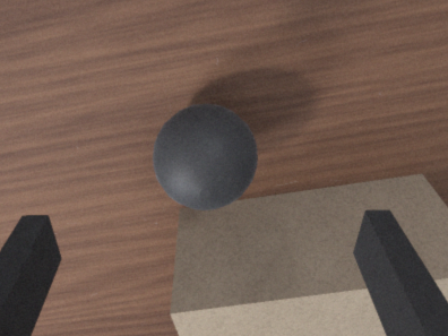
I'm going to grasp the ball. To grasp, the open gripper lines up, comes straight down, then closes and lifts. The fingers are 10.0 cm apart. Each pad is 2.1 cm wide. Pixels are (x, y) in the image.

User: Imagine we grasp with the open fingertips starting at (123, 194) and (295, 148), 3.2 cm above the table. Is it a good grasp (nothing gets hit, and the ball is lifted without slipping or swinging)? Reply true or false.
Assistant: true
